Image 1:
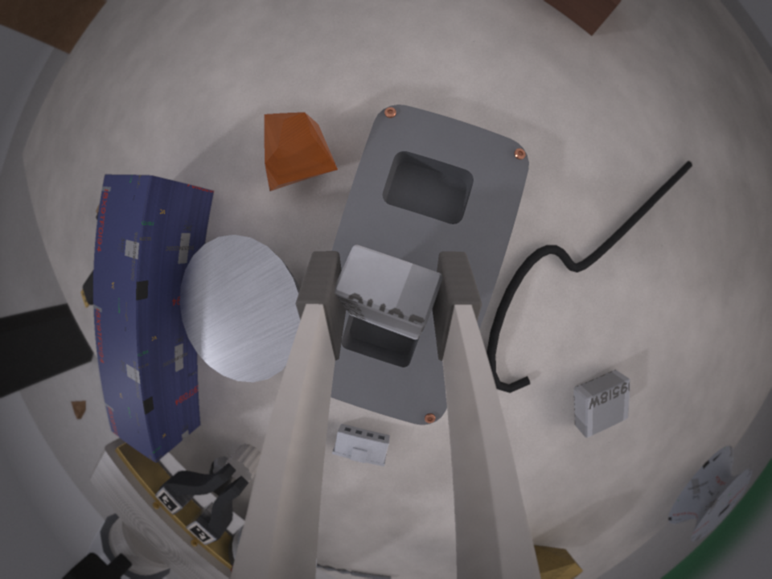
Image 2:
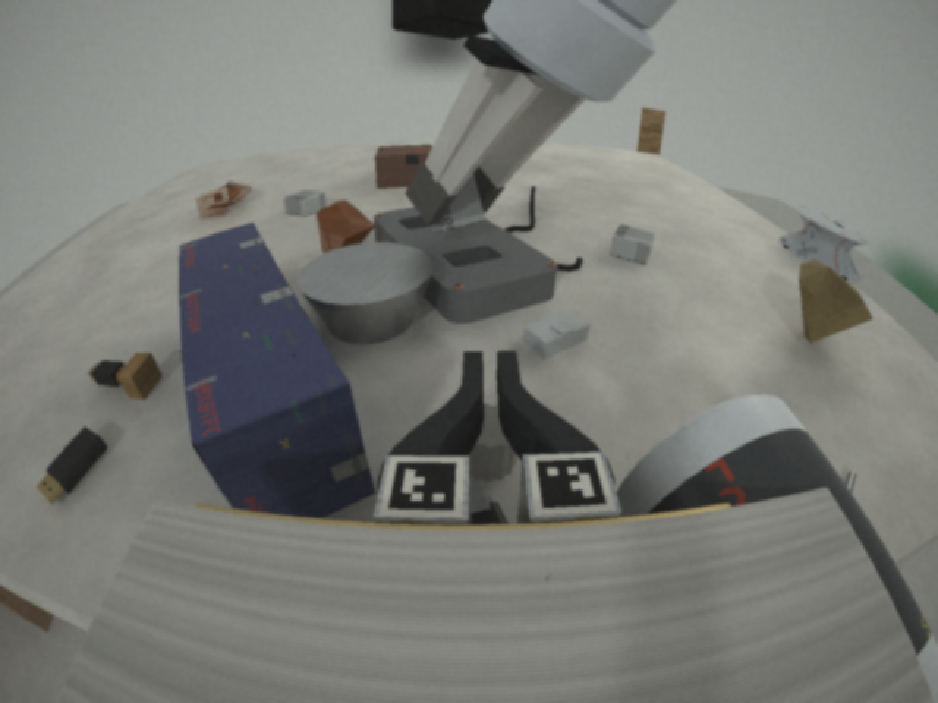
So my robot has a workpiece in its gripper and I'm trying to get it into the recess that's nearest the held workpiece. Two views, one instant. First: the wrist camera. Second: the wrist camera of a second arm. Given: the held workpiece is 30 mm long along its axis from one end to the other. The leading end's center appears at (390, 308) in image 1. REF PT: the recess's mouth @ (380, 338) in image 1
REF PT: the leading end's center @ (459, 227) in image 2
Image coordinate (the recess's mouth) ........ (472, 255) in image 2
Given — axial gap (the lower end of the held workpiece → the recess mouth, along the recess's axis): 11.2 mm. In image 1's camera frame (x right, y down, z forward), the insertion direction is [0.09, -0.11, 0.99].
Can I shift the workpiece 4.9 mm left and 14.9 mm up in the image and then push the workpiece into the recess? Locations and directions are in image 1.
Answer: Not yet. That move goes the wrong way. Swing the workpiece's tail end 3 deg left and 24 deg down in the image, pivoting on its leading end. Roll it 2 deg counterclockwise, as seen from its tail end. Move the workpiece 4.9 mm left and 14.9 mm down in the image. Then guide it straight in.
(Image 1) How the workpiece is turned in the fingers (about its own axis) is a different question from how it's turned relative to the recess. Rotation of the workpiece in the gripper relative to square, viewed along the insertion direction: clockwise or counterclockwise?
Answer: Clockwise
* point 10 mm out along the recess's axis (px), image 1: (377, 345)
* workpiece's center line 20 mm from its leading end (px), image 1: (388, 292)
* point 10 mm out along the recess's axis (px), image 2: (472, 238)
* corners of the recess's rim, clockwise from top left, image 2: (440, 254), (487, 244), (504, 257), (455, 267)
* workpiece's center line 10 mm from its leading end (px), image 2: (455, 210)
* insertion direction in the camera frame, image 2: [-0.02, 0.80, 0.61]
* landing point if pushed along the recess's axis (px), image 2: (459, 245)
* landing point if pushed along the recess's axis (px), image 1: (392, 302)
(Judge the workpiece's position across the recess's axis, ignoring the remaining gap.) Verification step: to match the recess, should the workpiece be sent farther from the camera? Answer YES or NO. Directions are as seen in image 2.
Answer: NO
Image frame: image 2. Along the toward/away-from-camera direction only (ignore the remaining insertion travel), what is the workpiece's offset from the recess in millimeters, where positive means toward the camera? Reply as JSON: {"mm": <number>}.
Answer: {"mm": -13.9}
